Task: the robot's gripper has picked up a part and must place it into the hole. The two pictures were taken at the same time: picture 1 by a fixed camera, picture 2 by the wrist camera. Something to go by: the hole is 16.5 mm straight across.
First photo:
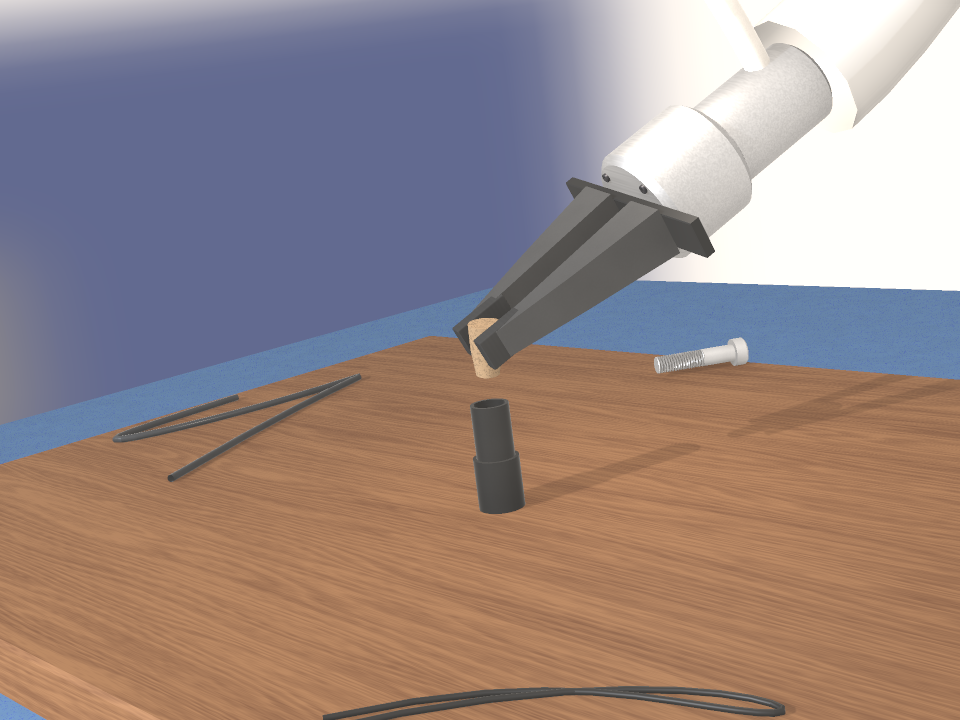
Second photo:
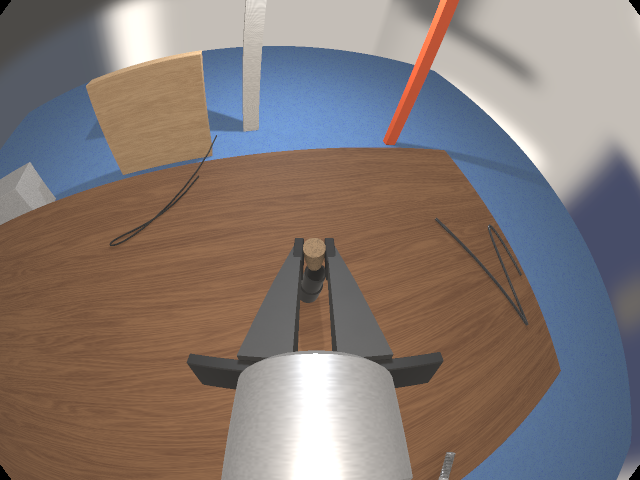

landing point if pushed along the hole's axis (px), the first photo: (492, 404)
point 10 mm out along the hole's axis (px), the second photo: (317, 267)
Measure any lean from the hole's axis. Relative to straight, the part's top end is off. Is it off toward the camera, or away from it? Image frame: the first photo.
toward
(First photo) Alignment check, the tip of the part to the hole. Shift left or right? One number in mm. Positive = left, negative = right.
1
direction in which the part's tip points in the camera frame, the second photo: [-0.02, 0.54, 0.84]
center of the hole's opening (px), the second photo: (315, 272)
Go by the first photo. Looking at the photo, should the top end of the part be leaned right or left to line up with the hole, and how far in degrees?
Left, 3°
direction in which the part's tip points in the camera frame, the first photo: [0.07, 0.93, 0.35]
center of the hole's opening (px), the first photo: (489, 403)
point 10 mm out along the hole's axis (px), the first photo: (486, 384)
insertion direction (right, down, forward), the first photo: [0.12, 0.97, 0.21]
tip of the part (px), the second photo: (314, 264)
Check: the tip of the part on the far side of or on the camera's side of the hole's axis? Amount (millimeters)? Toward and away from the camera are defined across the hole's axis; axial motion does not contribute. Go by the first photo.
camera's side, 4 mm
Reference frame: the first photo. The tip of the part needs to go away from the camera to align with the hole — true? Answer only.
yes
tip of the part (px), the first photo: (488, 373)
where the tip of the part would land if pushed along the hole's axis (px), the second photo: (311, 271)
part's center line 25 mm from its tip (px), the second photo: (314, 248)
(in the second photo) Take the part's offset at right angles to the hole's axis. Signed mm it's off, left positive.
4 mm
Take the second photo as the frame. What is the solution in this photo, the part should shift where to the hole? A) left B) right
B
